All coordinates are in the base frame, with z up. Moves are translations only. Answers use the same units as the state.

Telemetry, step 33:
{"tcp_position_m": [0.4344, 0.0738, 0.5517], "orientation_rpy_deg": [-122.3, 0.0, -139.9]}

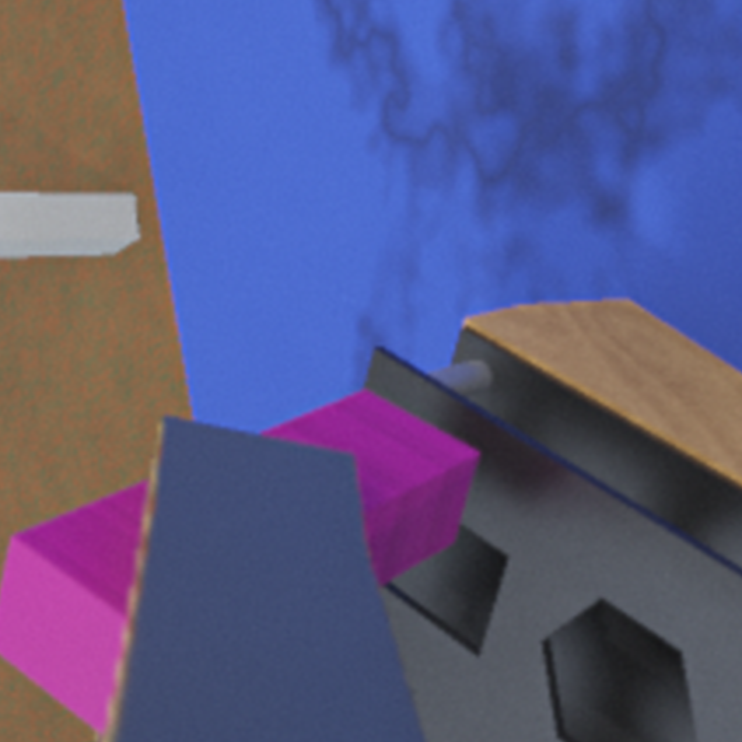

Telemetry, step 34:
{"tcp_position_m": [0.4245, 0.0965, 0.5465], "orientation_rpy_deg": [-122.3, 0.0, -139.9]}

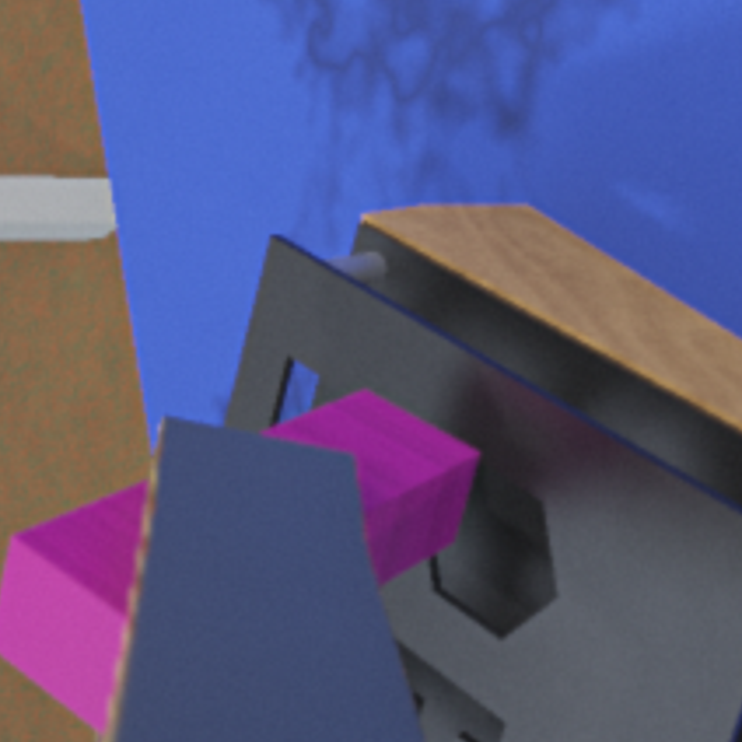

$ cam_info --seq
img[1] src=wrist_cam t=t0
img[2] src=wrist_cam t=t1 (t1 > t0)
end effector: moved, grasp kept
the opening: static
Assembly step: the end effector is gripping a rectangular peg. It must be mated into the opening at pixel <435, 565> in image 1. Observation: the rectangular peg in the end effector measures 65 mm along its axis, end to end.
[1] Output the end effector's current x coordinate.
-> 0.4245
